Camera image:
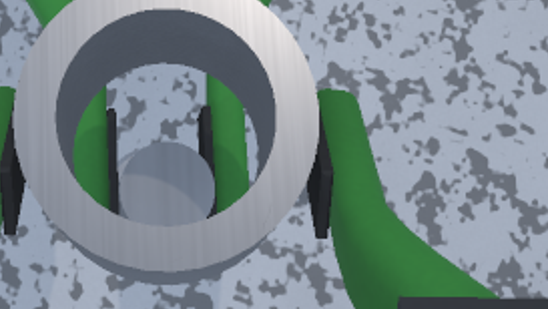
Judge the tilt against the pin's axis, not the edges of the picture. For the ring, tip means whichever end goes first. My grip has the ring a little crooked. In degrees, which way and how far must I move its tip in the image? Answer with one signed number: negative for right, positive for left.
3°
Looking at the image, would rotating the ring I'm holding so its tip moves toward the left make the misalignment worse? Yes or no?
No
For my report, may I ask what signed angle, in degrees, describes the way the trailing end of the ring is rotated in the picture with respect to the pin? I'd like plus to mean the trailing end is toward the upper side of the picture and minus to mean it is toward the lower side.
+6°
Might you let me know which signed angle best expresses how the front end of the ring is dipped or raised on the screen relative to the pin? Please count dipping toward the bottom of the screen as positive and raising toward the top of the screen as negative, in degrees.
+6°
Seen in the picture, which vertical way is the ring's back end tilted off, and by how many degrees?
Up, 6°
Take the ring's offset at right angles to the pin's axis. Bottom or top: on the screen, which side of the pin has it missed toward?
top
